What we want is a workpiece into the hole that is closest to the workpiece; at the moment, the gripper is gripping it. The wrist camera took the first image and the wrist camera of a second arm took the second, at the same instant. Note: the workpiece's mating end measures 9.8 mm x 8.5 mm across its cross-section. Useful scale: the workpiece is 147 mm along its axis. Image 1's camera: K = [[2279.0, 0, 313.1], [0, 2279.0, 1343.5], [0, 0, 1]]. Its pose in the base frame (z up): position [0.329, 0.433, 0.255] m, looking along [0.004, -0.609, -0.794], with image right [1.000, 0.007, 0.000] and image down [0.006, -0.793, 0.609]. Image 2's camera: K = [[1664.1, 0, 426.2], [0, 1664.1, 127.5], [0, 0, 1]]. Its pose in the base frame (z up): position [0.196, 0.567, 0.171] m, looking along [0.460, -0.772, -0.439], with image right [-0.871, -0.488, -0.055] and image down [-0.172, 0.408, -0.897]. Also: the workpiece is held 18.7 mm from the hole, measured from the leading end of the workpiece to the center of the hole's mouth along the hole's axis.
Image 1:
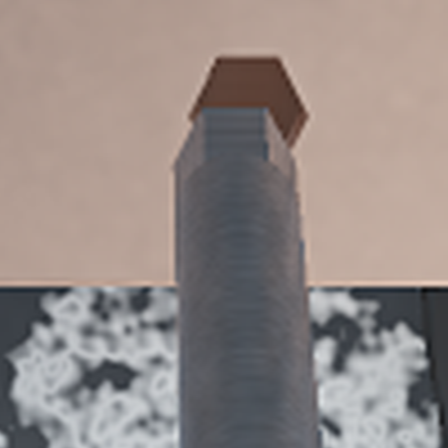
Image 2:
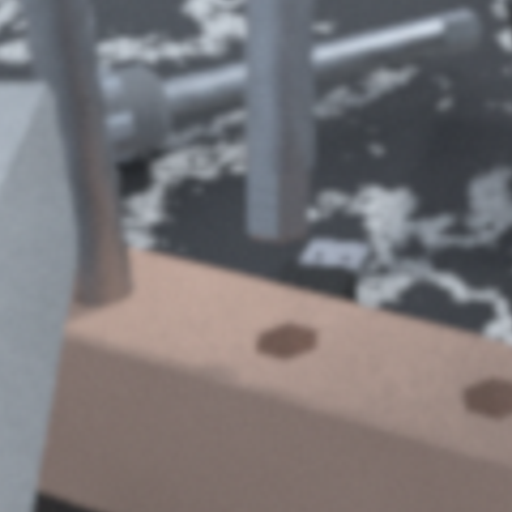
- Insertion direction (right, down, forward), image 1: [0.00, -0.61, 0.79]

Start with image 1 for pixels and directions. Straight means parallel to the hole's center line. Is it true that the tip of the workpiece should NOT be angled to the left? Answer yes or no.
yes

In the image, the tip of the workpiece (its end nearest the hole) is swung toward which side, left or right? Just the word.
left
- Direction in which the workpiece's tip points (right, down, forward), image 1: [-0.05, -0.78, 0.62]
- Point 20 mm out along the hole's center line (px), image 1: (243, 162)

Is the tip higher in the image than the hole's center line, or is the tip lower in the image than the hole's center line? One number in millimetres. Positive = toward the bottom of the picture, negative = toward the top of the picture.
0.0

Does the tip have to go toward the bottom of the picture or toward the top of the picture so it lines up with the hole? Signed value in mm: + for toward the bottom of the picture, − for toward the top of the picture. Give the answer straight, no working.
0.0
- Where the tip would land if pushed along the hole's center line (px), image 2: (291, 342)

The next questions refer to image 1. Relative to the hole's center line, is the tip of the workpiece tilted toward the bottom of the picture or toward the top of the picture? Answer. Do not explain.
Up

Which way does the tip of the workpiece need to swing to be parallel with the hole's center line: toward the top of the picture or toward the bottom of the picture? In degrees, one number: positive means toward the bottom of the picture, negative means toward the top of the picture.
13.8
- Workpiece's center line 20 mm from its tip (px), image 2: (279, 97)
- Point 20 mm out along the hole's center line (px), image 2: (274, 224)
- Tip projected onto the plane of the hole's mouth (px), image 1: (240, 116)
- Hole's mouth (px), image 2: (287, 341)
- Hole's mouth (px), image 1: (248, 116)
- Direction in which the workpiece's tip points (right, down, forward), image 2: [-0.02, 0.98, 0.22]
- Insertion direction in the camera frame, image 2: [0.05, 0.90, 0.44]
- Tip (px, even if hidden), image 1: (234, 159)
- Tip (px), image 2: (279, 233)
